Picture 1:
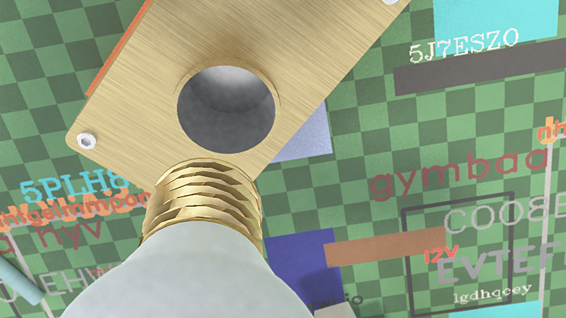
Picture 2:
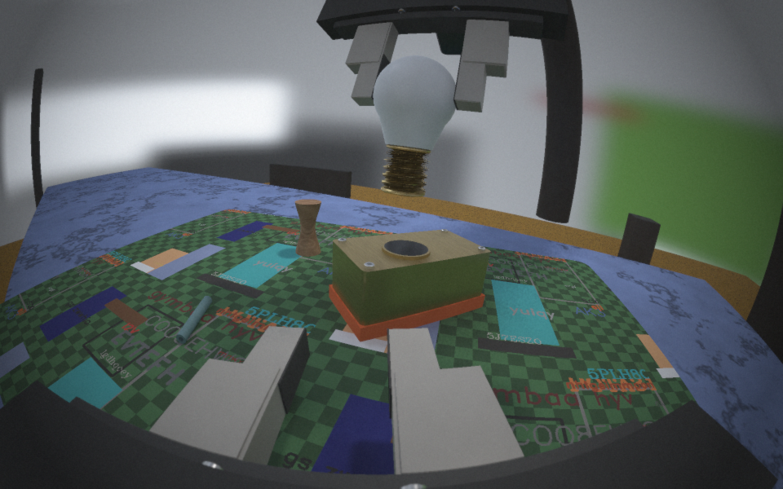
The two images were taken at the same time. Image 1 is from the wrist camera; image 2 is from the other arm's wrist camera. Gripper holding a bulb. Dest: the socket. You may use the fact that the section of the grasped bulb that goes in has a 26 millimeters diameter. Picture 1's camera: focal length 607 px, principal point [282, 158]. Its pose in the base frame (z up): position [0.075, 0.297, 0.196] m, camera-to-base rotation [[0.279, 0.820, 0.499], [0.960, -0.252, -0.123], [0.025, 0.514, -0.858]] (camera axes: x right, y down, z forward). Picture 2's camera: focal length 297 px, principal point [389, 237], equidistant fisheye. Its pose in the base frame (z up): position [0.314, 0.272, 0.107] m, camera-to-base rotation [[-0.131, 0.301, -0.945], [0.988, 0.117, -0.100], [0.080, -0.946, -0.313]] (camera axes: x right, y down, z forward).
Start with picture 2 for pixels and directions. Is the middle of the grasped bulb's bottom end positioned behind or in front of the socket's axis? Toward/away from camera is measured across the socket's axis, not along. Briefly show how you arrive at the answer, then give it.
Picture 2: leading end at [402, 192], socket at [406, 247]
Picture 1: leading end at [206, 202], socket at [226, 111]
Let g be the gap along the axis, d the offset away from picture 2's camera, and s the offset to the right in picture 2
s ≈ -5.2 mm
In picture 2 it looks 30.3 mm out along the axis: 0.94 g + 0.34 d + 0.01 s = 30.3
In picture 1 it looks 21.6 mm out along the axis: 0.45 g - 0.78 d - 0.43 s = 21.6
Solving: g = 34.1 mm, d = -5.1 mm
Answer: in front
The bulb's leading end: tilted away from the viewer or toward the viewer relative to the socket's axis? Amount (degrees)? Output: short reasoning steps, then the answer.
If it were straight, the bulb would be seen about 81° from end-on
It's seen about 82° from end-on
Its back end leans 82 - 81 = 1° away from the viewer, so its leading end points toward the viewer
Answer: toward, 1 degree
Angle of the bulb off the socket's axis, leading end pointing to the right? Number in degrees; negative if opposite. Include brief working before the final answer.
Leading end at [402, 192]
50 mm back along its center line: [414, 104]
If it were straight, that would be at [410, 104]
The difference has a component of 3.8 px to the right
At about 1.84 px/mm, that's 3.8 / 1.84 = 2.1 mm
Its back end leans asin(2.1 / 50) = 2° that way, so its leading end points to the left
Answer: -2
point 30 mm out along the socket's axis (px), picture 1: [219, 169]
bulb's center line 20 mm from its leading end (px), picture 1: [200, 256]
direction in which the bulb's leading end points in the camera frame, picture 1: [-0.06, -0.49, 0.87]
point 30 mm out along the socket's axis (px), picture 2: [411, 199]
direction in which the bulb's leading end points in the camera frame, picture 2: [-0.12, 0.95, 0.30]
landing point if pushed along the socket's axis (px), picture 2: [397, 249]
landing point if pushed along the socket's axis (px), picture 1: [216, 132]
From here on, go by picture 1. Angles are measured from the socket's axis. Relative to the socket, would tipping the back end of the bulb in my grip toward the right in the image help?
No
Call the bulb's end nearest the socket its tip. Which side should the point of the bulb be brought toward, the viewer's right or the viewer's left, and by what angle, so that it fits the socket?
The viewer's right, 2°
